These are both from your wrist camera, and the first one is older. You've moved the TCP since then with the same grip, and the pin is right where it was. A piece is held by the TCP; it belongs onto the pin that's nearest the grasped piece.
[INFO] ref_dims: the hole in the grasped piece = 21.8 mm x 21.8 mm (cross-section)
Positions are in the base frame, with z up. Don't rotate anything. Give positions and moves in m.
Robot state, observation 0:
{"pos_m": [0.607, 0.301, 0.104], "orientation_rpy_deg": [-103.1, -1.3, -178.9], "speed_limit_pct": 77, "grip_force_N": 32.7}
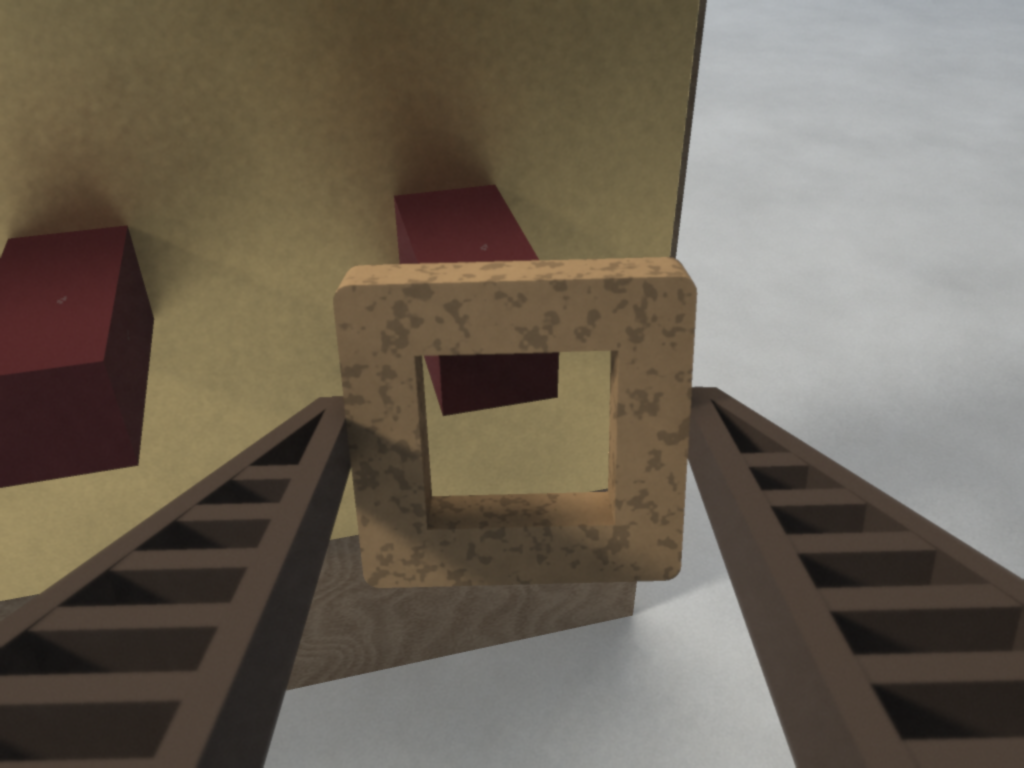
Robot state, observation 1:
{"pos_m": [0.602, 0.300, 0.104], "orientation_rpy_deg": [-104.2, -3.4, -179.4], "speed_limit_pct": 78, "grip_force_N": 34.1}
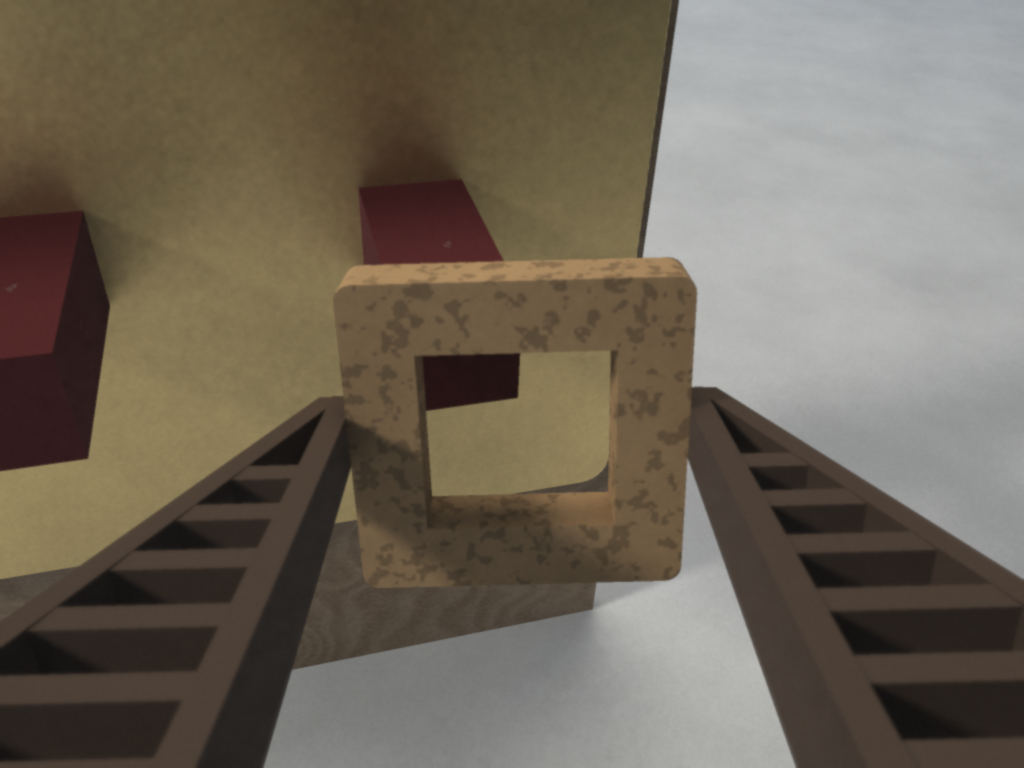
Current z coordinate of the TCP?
0.104 m
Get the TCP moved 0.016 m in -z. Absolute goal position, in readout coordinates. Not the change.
[0.602, 0.300, 0.088]
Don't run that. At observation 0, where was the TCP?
[0.607, 0.301, 0.104]
